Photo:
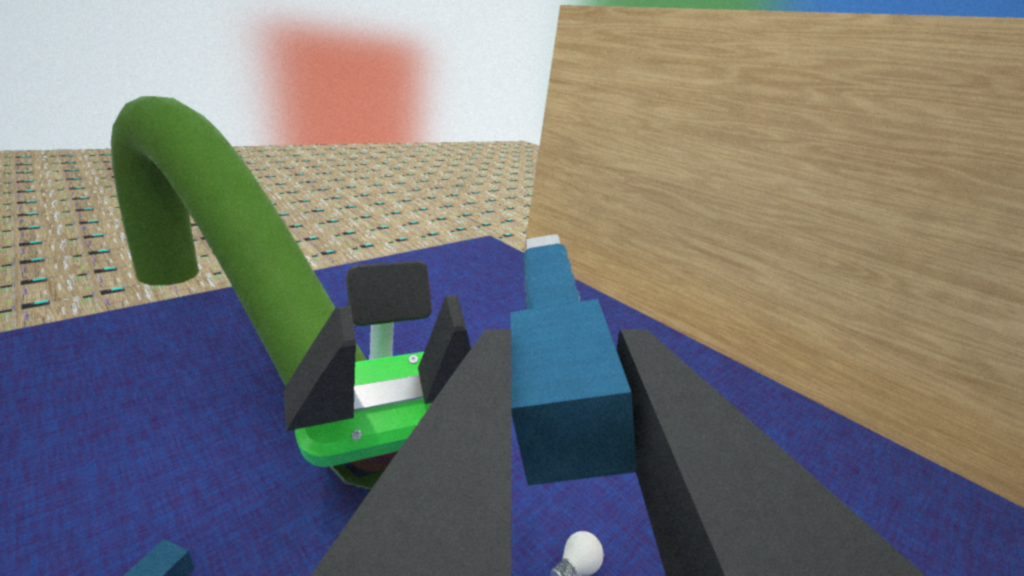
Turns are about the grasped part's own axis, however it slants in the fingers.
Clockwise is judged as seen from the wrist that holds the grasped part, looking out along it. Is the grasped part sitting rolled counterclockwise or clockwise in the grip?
Counterclockwise
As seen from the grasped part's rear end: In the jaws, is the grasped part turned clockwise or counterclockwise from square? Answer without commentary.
Counterclockwise
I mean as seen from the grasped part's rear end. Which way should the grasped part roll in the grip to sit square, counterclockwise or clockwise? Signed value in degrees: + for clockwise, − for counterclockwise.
10.0
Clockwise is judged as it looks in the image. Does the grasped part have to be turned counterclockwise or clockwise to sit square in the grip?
Clockwise
